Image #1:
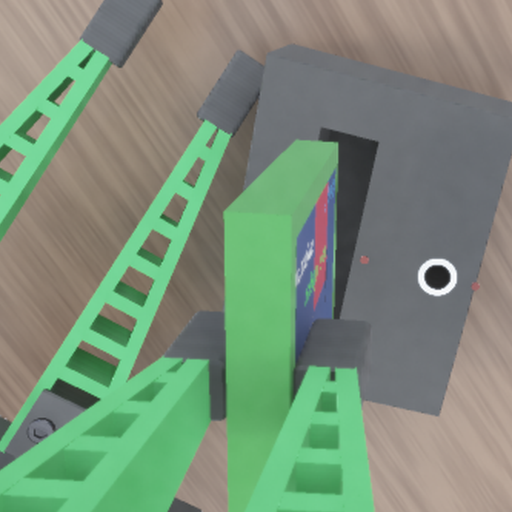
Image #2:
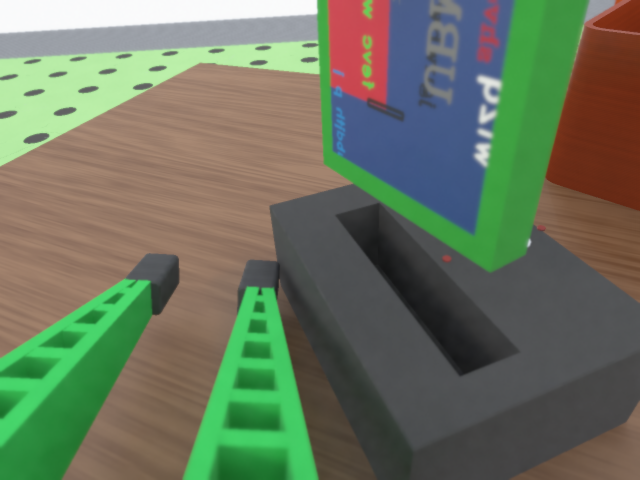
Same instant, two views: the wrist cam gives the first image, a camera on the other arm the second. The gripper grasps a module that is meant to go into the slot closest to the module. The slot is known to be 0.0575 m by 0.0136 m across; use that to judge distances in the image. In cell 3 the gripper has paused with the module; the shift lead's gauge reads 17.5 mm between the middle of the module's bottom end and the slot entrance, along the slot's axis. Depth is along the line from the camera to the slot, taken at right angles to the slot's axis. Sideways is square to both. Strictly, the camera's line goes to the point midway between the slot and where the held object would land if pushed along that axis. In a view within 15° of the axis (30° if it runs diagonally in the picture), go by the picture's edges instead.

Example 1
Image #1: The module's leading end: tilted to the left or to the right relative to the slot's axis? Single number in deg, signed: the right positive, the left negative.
-1

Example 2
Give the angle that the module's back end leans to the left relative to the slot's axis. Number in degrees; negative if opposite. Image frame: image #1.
-1

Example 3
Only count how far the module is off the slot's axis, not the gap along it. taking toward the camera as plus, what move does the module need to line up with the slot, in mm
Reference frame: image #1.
-2.7 mm

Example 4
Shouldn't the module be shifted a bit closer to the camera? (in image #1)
No

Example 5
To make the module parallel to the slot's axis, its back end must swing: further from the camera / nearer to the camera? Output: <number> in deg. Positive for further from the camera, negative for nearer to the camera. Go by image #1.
3

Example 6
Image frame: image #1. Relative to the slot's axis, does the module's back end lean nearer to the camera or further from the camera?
nearer

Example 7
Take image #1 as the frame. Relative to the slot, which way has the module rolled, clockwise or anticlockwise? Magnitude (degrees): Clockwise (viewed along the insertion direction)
anticlockwise, 10°

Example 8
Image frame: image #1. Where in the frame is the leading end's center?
x=314, y=261

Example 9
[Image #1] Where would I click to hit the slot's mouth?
x=325, y=250

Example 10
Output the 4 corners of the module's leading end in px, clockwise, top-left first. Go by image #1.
x=295, y=139, x=338, y=142, x=332, y=372, x=293, y=371

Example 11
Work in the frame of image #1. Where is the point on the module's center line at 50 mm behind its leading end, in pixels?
x=278, y=346

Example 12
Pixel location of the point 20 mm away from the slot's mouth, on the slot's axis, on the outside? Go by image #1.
x=312, y=277

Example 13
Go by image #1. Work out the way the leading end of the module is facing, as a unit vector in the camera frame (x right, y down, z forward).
[-0.06, -0.30, 0.95]

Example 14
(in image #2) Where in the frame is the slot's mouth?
x=411, y=271

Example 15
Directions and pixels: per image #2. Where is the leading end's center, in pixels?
x=407, y=201

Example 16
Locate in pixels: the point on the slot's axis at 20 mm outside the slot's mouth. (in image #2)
x=417, y=197

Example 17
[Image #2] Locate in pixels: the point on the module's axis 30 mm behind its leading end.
x=417, y=53

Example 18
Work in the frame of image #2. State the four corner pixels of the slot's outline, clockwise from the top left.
x=334, y=214, x=379, y=202, x=521, y=352, x=459, y=376

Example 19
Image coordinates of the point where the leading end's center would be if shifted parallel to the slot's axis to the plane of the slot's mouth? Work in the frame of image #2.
x=403, y=264

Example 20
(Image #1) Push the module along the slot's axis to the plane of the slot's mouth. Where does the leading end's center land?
x=326, y=238

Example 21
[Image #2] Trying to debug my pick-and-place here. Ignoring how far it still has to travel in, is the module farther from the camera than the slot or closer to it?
Farther

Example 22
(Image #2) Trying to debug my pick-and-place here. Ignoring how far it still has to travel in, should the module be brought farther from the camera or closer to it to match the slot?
Closer

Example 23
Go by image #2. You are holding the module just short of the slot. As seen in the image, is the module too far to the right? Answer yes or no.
No

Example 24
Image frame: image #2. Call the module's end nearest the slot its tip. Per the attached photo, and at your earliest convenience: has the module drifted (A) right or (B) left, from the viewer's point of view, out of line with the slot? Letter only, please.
B
